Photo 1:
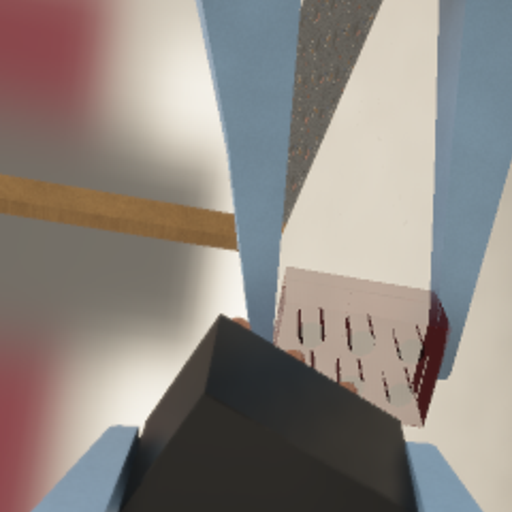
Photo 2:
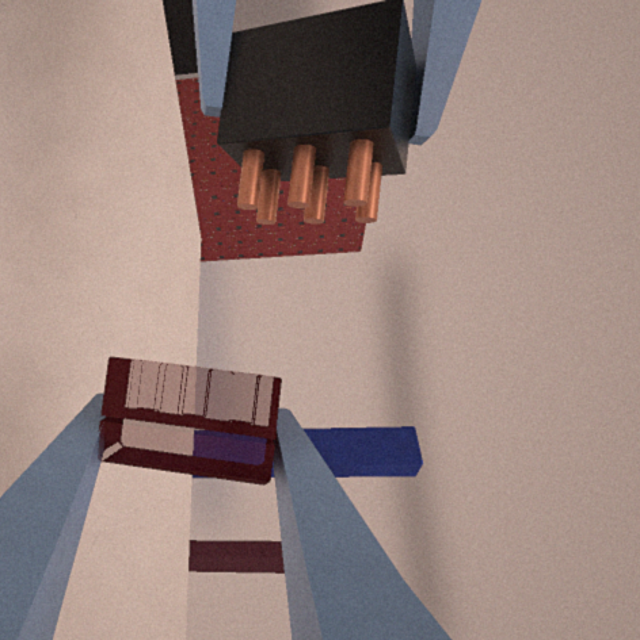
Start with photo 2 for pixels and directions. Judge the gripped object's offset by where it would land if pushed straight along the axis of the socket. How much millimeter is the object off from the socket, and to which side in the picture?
21 mm to the right

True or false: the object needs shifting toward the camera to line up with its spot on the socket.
False
